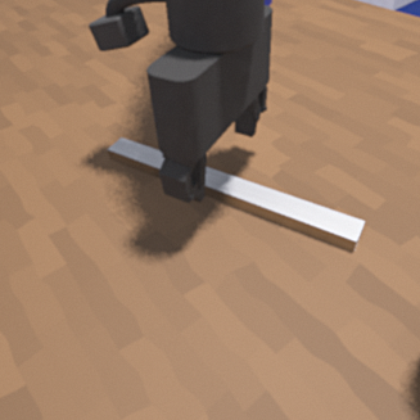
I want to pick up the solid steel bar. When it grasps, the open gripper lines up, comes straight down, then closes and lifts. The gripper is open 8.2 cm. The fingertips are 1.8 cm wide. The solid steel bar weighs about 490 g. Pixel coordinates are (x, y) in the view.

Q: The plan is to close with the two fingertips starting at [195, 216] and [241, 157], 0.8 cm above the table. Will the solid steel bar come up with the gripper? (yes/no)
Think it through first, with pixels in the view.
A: Way in: clear.
The fingers overlap it by 0.4 cm from their tips.
Width at the pads: 2.0 cm
Once gripped, the pads press on it head-on.
Weight: about 490 g
Center of mass: [220, 186], 0.0 cm horizontally from the middle of where it's gripped
The pads can hold that.
Answer: yes
